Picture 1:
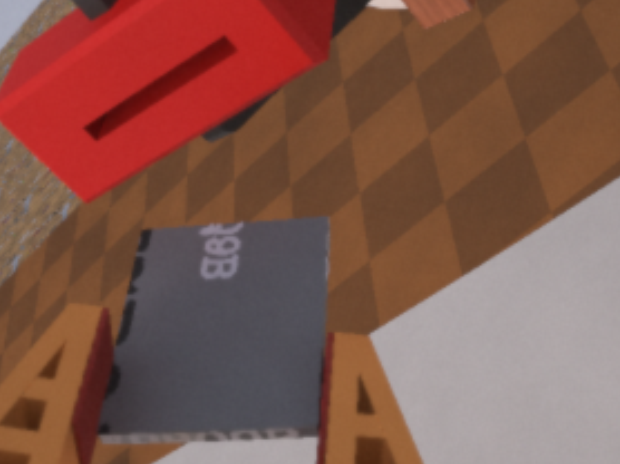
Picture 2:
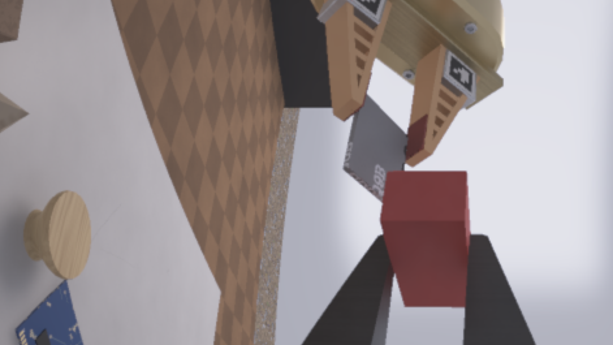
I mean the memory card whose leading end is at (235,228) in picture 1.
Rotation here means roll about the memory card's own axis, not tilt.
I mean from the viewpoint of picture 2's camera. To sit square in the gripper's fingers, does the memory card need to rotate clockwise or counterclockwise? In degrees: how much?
counterclockwise, 12°
